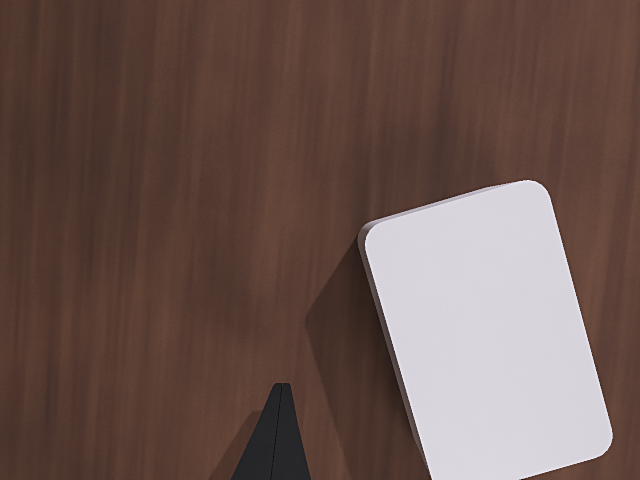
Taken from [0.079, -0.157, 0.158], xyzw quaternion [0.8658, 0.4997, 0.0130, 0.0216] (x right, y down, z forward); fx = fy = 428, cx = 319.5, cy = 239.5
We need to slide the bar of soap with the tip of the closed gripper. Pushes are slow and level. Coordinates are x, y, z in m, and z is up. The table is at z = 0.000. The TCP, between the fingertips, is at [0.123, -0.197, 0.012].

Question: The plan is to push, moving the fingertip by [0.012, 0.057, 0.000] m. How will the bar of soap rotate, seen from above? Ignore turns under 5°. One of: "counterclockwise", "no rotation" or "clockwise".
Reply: no rotation

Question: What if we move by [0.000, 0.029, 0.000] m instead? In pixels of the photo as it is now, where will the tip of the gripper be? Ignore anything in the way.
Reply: [356, 346]

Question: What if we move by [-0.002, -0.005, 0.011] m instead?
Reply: [263, 402]

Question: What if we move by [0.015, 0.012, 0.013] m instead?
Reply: [335, 425]

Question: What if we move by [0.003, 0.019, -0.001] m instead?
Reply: [334, 366]

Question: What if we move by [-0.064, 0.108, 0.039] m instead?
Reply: [521, 6]
